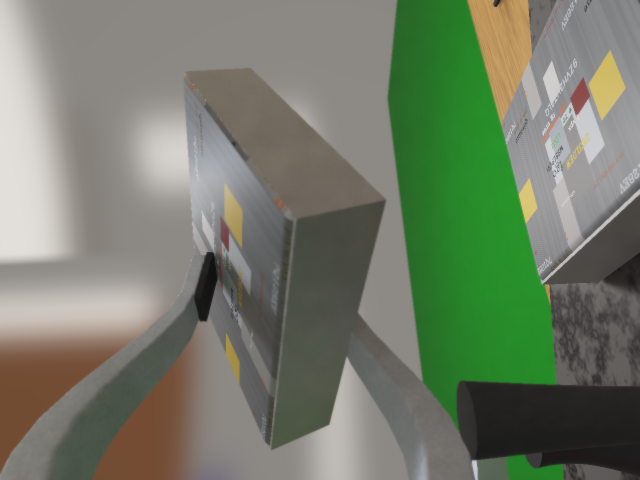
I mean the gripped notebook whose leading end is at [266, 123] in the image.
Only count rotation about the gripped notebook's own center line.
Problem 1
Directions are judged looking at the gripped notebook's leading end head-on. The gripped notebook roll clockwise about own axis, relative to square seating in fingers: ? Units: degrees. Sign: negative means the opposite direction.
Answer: -28
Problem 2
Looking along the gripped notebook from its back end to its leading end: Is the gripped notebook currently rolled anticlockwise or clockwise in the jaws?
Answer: Clockwise
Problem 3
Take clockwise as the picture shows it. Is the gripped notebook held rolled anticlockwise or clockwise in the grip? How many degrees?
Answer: Anticlockwise, 28 deg
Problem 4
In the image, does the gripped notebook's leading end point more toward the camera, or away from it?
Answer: Toward
